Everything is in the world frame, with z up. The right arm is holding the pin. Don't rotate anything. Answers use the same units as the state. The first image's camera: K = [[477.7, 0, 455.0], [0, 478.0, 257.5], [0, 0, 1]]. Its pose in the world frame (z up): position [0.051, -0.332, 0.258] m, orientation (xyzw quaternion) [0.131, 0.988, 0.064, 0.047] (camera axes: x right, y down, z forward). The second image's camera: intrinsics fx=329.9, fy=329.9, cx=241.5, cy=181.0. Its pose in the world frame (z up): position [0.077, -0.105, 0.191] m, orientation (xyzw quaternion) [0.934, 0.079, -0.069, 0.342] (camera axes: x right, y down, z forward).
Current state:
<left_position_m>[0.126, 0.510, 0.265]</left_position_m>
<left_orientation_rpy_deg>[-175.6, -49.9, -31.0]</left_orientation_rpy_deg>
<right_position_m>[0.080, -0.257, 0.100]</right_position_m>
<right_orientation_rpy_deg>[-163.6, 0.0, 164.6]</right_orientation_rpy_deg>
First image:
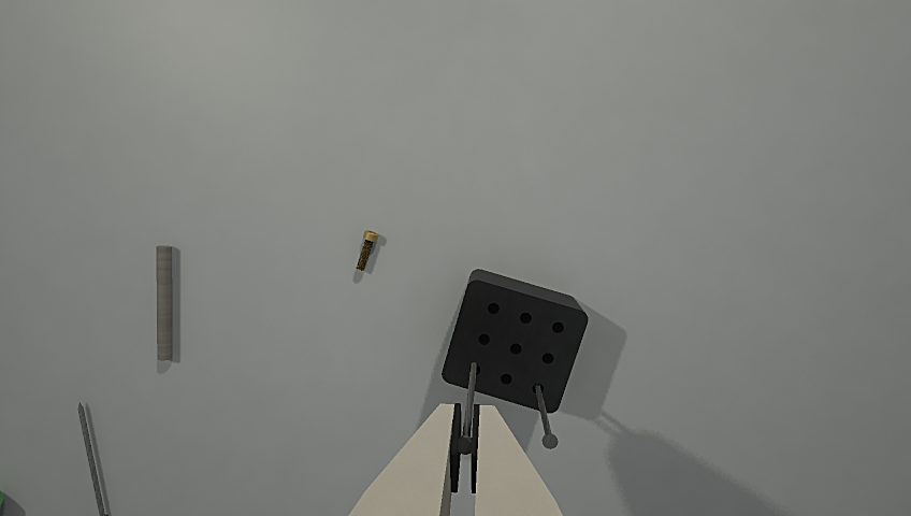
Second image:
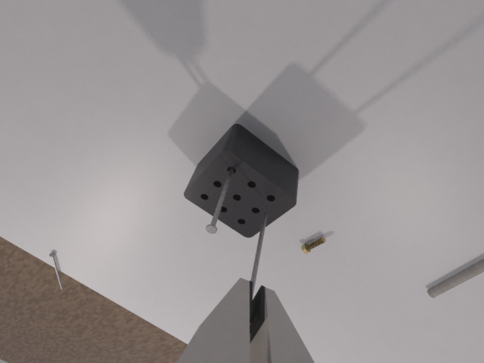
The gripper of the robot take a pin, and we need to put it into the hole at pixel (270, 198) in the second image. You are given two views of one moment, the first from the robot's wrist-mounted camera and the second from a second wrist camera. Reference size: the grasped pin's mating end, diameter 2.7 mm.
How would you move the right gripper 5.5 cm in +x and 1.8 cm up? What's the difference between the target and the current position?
[0.055, 0.000, 0.018]
